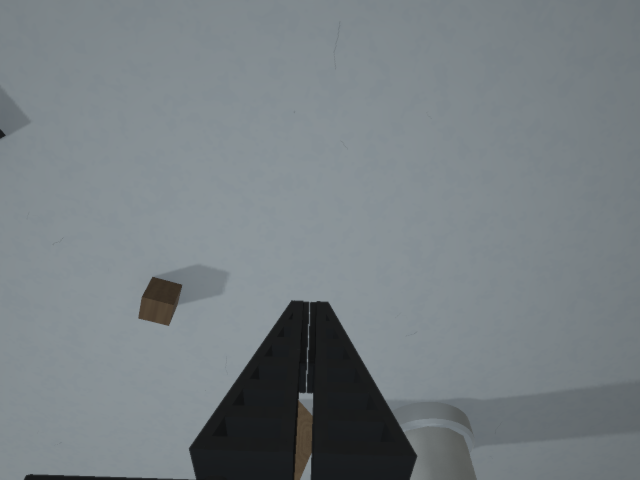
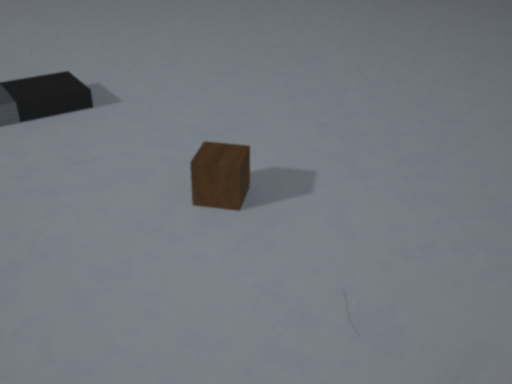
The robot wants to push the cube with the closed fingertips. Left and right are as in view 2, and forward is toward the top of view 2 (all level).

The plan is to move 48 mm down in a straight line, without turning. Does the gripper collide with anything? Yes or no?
No
